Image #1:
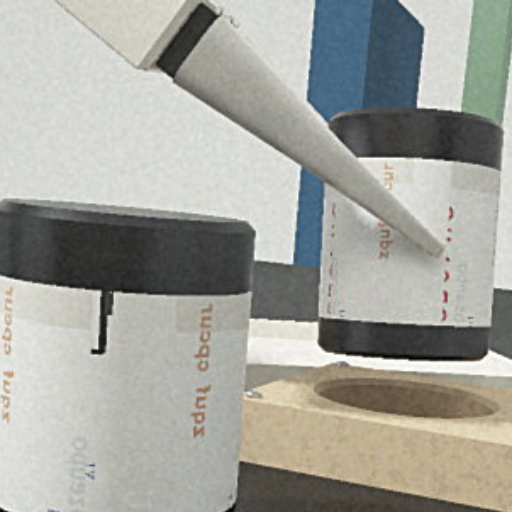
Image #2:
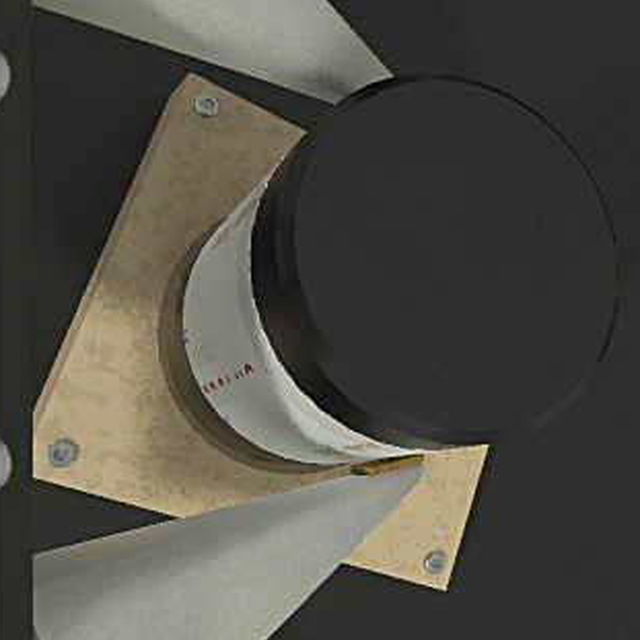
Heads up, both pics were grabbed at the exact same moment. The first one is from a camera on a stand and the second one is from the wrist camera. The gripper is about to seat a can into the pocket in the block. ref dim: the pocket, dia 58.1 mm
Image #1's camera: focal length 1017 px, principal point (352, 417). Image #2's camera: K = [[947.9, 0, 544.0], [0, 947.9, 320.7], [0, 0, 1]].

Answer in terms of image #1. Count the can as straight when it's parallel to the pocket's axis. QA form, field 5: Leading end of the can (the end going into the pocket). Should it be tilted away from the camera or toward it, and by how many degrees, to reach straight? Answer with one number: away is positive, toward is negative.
5°
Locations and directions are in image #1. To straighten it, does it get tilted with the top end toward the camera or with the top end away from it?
Top toward
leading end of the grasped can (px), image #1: (402, 354)
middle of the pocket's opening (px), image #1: (406, 396)
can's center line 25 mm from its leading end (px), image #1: (406, 278)
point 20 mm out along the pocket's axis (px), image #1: (413, 337)
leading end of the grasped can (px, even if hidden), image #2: (311, 332)
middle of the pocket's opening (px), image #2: (302, 336)
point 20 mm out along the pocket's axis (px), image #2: (335, 329)
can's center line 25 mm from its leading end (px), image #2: (352, 311)
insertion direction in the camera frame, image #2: [-0.56, 0.08, 0.83]
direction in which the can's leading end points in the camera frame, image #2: [-0.52, 0.17, 0.84]
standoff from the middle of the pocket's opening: 13.8 mm
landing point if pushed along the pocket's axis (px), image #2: (289, 336)
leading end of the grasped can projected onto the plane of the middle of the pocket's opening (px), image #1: (397, 396)
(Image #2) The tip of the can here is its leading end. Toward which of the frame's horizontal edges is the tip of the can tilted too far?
Toward the bottom edge
